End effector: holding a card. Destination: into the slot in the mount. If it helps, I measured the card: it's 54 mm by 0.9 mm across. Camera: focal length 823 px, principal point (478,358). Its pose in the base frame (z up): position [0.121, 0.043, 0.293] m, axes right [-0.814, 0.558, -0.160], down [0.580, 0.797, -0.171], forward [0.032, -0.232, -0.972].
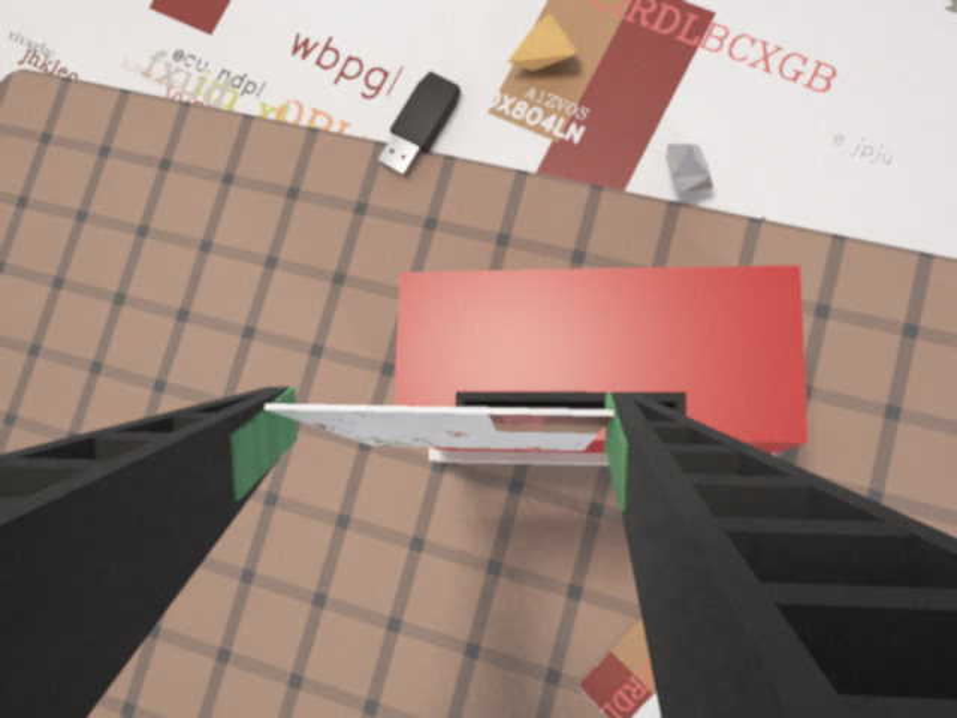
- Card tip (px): (477,446)
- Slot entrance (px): (568,404)
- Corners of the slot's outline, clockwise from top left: (468,400), (671,402), (671,407), (468,406)
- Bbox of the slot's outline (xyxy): [468, 400, 671, 407]
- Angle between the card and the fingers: 21.5°
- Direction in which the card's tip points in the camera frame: [0.07, 0.17, 0.98]
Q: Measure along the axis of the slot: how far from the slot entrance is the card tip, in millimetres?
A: Hard to tell from nearly end-on: probably 1 to 24 mm. A look from the side would help.
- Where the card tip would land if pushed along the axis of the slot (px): (480,447)
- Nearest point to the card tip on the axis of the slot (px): (567,401)
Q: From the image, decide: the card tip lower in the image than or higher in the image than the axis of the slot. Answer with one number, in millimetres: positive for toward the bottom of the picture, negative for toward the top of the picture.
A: 11.0
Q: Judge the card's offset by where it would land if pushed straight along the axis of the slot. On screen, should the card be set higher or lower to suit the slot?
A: higher
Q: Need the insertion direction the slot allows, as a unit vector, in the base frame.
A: [0.00, 0.00, -1.00]
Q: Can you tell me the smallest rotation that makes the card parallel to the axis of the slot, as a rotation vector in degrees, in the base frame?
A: [3, 4, 0]
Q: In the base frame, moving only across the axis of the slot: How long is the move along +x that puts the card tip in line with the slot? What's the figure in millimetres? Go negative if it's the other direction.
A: -25.3
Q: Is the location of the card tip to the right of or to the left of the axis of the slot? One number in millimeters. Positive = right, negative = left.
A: -23.1
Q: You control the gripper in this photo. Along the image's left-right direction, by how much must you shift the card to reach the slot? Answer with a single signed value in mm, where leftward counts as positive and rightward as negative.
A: -23.1 mm
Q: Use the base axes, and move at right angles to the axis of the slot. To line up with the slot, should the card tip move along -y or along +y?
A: +y
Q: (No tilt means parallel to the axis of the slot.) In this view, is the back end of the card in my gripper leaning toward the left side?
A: No
